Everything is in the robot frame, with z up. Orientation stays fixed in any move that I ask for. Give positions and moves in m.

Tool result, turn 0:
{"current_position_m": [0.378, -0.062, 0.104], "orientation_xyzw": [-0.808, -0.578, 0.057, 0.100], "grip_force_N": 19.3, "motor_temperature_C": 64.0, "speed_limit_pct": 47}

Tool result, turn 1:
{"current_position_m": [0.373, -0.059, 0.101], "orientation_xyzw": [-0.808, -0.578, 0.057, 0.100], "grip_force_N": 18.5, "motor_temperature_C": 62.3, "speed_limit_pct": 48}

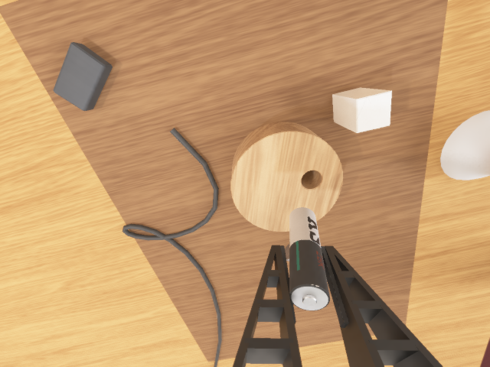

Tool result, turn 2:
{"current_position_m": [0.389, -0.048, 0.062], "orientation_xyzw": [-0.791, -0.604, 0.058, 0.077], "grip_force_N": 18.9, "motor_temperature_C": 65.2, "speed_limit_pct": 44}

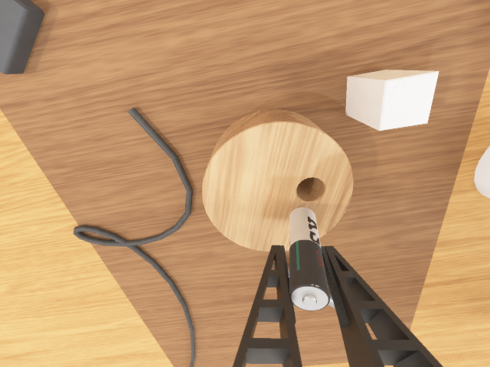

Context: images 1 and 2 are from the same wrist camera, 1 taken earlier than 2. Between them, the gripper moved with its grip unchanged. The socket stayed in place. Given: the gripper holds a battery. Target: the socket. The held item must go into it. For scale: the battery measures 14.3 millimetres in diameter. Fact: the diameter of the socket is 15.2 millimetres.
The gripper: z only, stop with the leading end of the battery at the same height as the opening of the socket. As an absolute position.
[0.389, -0.048, 0.057]
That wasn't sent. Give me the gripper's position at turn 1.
[0.373, -0.059, 0.101]
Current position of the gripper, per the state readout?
[0.389, -0.048, 0.062]
